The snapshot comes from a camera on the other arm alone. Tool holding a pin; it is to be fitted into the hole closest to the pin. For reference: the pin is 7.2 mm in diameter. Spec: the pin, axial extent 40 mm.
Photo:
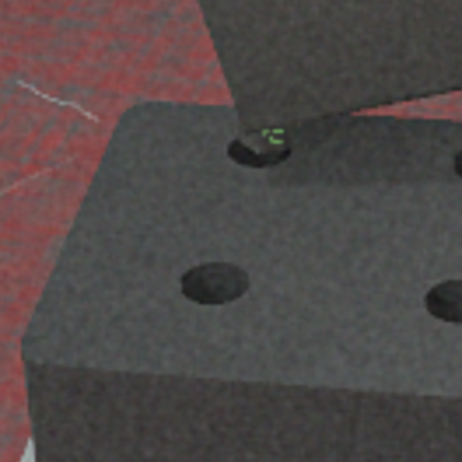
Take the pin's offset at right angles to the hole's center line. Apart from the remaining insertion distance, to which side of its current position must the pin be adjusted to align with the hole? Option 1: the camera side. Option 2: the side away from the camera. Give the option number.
1
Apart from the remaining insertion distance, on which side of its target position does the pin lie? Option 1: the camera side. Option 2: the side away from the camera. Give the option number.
2
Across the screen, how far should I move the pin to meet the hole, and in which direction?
1 mm to the left
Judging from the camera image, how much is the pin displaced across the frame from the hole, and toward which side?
1 mm toward the right
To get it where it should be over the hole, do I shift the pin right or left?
left
